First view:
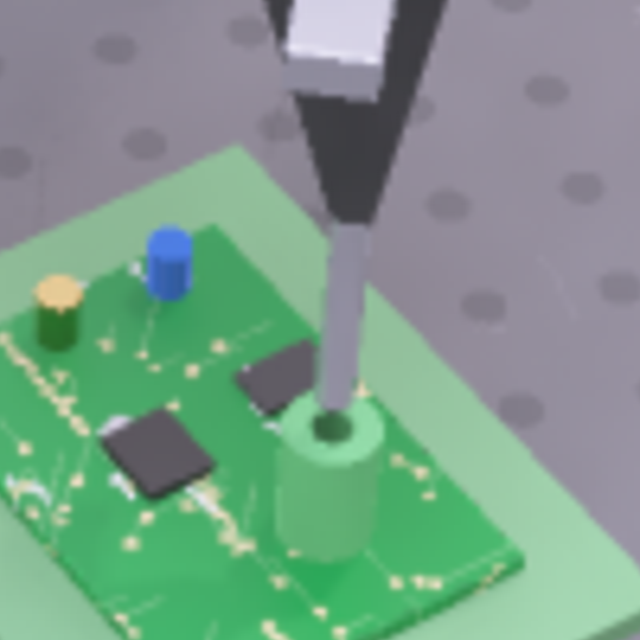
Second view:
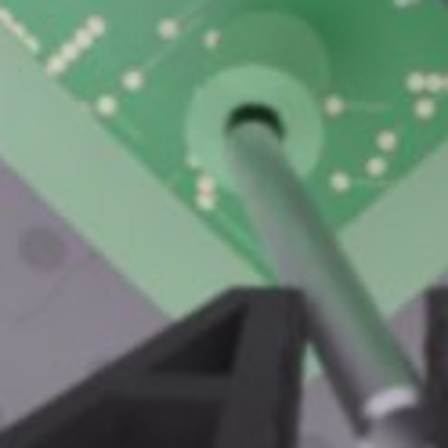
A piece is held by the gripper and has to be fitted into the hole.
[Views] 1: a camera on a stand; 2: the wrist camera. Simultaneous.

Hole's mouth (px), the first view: (332, 426)
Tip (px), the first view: (333, 404)
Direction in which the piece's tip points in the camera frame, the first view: [-0.03, 0.85, 0.53]
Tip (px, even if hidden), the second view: (249, 147)
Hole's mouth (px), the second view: (254, 131)
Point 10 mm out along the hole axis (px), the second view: (243, 179)
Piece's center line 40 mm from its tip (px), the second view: (393, 417)
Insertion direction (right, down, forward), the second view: [0.00, -0.20, 0.98]
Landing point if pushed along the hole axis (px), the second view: (253, 130)
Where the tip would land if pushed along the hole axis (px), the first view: (331, 426)
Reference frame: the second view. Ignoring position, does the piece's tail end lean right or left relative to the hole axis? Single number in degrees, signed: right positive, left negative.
15
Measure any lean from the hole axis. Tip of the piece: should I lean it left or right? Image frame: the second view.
Right.
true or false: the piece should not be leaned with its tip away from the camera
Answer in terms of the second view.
true
